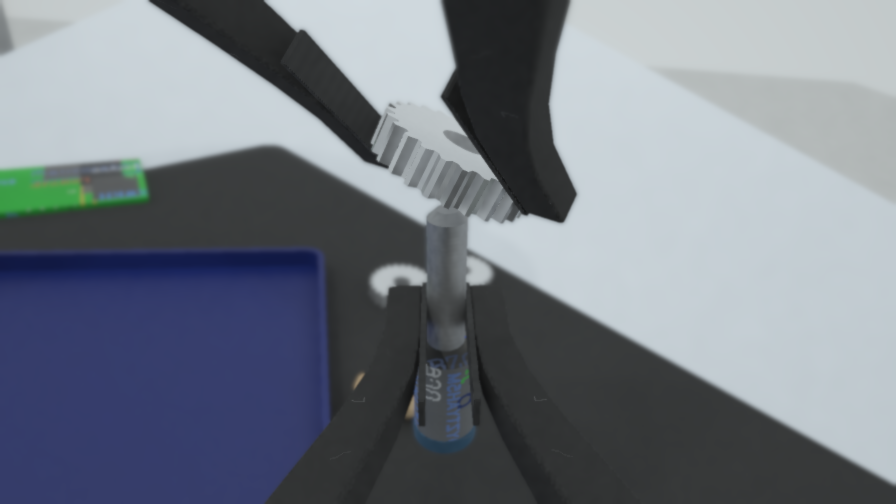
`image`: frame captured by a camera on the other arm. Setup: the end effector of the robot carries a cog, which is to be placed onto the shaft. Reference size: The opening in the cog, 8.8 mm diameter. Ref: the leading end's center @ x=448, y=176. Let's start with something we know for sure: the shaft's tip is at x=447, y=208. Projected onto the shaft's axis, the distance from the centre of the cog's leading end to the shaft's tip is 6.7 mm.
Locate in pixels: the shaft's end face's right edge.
x=459, y=208

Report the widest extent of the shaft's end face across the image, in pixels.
24 px

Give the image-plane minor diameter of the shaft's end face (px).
10 px

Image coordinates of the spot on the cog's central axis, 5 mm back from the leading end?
x=459, y=152

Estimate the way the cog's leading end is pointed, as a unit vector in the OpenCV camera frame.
[-0.43, 0.80, 0.42]

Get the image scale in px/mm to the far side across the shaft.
2.3

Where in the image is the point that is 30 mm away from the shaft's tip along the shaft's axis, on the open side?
x=449, y=44

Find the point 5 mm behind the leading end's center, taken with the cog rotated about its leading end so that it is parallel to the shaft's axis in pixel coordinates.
x=448, y=150

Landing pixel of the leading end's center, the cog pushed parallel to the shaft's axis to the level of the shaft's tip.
x=447, y=208

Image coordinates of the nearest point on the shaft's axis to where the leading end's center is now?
x=447, y=176

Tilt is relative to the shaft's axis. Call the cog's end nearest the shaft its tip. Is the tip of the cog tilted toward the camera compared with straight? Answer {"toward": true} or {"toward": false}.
{"toward": true}

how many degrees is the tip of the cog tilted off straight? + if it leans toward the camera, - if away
+3°

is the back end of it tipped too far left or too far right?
right

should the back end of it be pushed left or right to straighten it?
left

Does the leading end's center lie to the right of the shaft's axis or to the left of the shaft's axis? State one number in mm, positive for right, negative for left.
0.0
